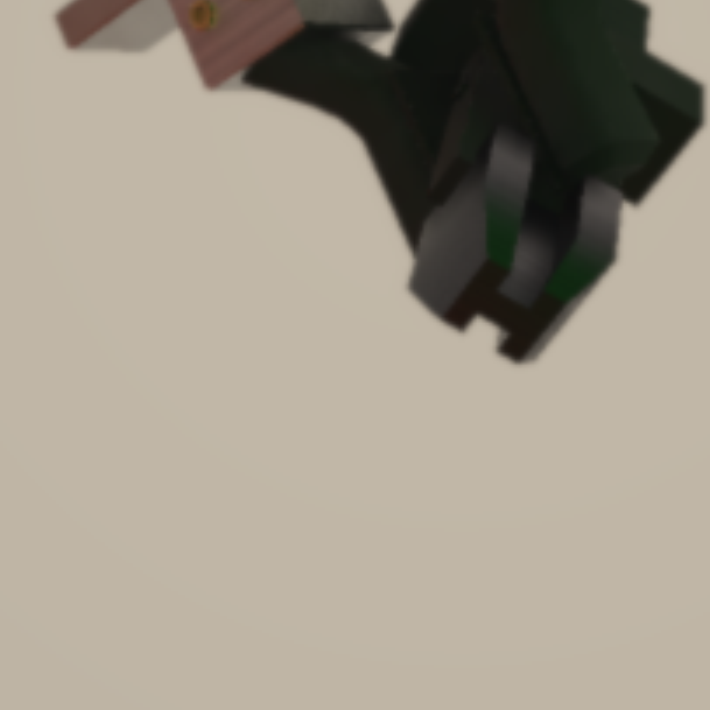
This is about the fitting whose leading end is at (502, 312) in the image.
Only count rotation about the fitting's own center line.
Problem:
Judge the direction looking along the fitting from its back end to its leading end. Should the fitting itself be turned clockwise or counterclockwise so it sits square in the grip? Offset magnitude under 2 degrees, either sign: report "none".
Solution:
Counterclockwise
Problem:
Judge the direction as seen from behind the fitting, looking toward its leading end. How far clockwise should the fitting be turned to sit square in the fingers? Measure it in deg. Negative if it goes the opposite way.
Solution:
-20
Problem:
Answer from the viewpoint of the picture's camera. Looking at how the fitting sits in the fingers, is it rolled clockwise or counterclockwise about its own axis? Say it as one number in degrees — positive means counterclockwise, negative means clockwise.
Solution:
20
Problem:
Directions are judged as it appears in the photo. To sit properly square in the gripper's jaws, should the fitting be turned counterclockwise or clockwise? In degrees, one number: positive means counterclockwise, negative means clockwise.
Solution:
-20
